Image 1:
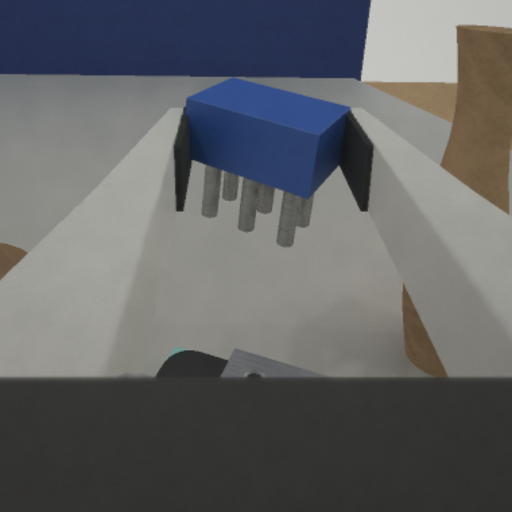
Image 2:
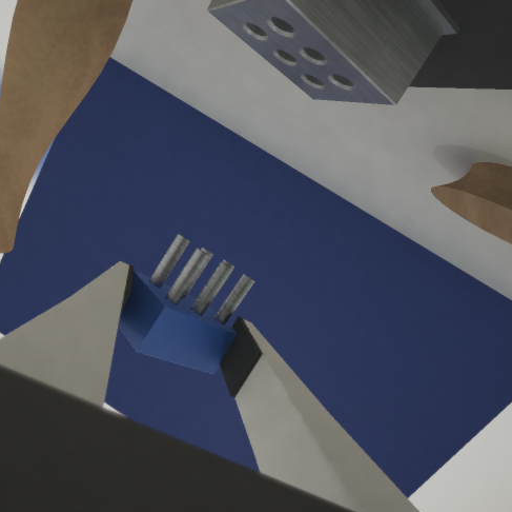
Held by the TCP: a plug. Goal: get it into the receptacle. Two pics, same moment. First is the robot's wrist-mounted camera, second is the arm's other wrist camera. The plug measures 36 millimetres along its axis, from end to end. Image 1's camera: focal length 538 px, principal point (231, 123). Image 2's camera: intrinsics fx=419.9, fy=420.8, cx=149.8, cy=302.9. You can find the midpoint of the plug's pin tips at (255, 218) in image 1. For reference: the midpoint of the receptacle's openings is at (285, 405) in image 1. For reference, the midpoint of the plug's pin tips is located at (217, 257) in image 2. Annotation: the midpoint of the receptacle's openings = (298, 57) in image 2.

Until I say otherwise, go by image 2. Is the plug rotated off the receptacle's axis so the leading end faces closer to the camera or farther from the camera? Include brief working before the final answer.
If it were straight, the plug would be seen about 96° from end-on
It's seen about 94° from end-on
Its tail end leans 96 - 94 = 2° closer to the camera, so its leading end points farther from the camera
=> farther
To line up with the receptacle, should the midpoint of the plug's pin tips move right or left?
left
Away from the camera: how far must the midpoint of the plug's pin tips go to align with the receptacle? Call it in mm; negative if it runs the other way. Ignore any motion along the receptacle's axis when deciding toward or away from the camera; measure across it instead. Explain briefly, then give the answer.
Image 2: leading end at (217, 257), receptacle at (298, 57)
Image 1: leading end at (255, 218), receptacle at (285, 405)
Let g be the gap along the axis, d the offset away from image 2's camera, and s the offset to the right in image 2
s ≈ 9.0 mm
In image 2 it looks 59.9 mm out along the axis: 0.95 g + 0.31 d - 0.01 s = 59.9
In image 1 it looks 46.8 mm out along the axis: 0.68 g + 0.68 d - 0.27 s = 46.8
Solving: g = 58.7 mm, d = 13.7 mm
=> -13.7
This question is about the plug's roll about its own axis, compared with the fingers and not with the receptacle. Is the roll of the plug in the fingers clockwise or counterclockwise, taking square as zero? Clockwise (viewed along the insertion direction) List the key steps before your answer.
Across its leading end, its midline runs from (189, 242) to (241, 271)
Square in the fingers, that would run from (183, 236) to (250, 278)
So it's rolled about 29° clockwise
=> clockwise
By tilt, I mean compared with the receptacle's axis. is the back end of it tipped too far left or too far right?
left
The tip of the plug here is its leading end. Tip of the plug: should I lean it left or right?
Left.
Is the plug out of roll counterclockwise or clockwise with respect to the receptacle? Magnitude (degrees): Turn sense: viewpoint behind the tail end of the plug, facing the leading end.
clockwise, 8°
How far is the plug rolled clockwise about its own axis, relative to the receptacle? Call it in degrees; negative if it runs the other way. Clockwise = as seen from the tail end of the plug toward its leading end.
8
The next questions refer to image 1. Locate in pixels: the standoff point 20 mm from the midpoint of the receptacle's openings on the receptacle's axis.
(290, 354)
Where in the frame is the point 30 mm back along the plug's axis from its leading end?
(267, 123)
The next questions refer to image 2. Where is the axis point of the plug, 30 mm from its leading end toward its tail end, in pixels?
(170, 329)
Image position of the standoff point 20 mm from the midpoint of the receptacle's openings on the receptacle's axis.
(258, 128)
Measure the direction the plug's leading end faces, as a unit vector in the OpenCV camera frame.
[0.52, -0.82, -0.24]
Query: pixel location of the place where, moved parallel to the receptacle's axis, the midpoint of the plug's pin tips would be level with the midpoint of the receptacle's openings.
(317, 87)
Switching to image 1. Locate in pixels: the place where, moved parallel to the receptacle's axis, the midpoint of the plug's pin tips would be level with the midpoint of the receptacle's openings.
(246, 374)
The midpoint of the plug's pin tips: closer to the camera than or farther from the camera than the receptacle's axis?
farther
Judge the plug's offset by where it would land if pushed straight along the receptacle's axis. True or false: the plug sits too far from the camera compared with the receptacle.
True
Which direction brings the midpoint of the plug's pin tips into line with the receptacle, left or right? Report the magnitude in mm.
right, 13.0 mm
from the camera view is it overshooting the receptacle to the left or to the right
to the left
